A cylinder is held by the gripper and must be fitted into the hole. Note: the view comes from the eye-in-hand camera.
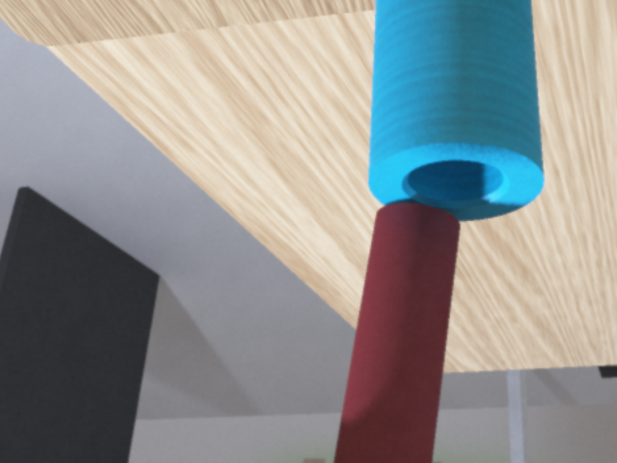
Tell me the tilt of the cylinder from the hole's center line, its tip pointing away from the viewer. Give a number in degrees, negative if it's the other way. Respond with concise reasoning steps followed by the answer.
Tip at [417, 221]
30 mm back along its center line: [388, 426]
If it were straight, that would be at [415, 427]
The difference has a component of 0.9 px away from the viewer
At about 1.52 px/mm, that's 0.9 / 1.52 = 0.6 mm
Its tail end leans asin(0.6 / 30) = 1° that way, so its tip points toward the viewer
=> -1
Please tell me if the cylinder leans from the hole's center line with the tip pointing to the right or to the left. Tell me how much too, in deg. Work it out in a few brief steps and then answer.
Tip at [417, 221]
30 mm back along its center line: [388, 426]
If it were straight, that would be at [415, 427]
The difference has a component of 28.0 px to the left
At about 7.5 px/mm, that's 28.0 / 7.5 = 3.7 mm
Its tail end leans asin(3.7 / 30) = 7° that way, so its tip points to the right
=> right, 7°
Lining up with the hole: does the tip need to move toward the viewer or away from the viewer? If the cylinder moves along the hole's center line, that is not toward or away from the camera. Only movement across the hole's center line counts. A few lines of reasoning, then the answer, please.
Tip at [417, 221], hole at [455, 185]
Gap along the axis ≈ 1.0 mm
Pushed straight in, it lands at [418, 215]
Its miss has a component of 29.9 px away from the viewer
Scale that way ≈ 2.98 px/mm
Offset = 29.9 / 2.98 = 10.0 mm
=> toward
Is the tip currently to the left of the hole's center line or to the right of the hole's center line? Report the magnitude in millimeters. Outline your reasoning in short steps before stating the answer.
Tip at [417, 221], hole at [455, 185]
Gap along the axis ≈ 1.0 mm
Pushed straight in, it lands at [418, 215]
Its miss has a component of 37.4 px to the left
Scale that way ≈ 6.89 px/mm
Offset = 37.4 / 6.89 = 5.4 mm
=> left, 5.4 mm
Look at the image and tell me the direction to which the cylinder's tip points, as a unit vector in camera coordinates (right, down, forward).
[0.16, -0.87, 0.46]
